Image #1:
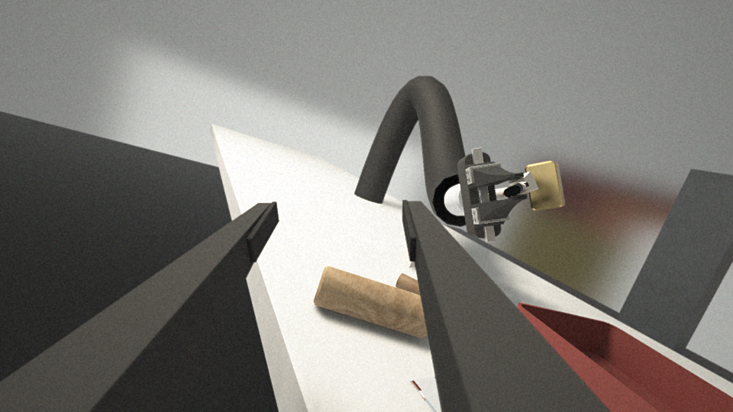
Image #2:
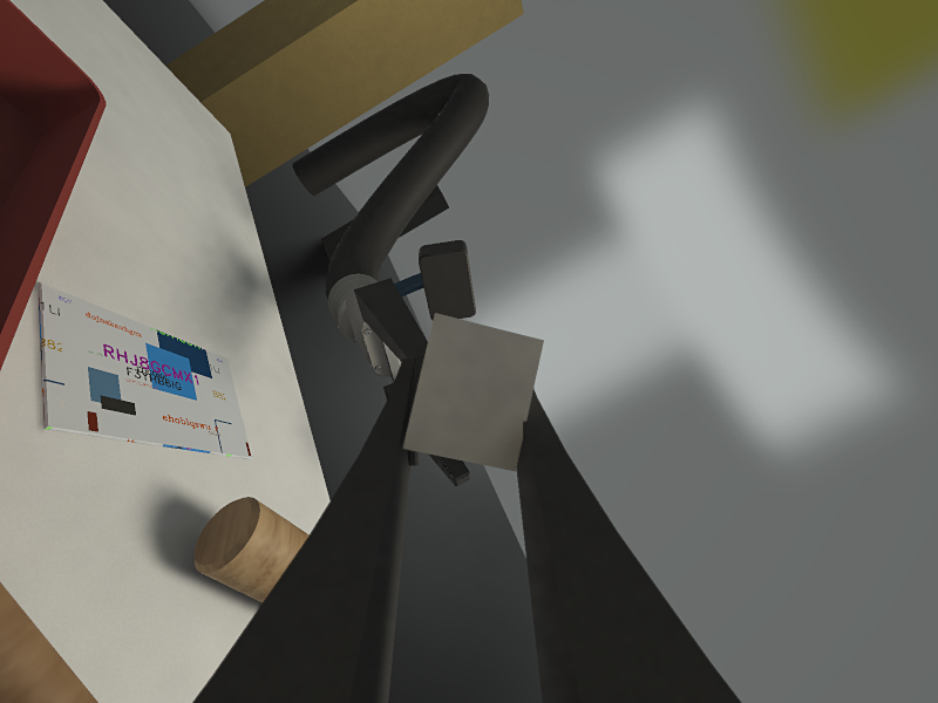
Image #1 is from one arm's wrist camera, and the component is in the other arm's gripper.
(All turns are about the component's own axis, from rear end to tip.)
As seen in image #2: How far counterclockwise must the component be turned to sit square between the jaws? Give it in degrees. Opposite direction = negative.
14
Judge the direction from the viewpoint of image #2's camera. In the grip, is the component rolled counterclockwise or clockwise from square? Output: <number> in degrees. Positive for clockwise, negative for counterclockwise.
14
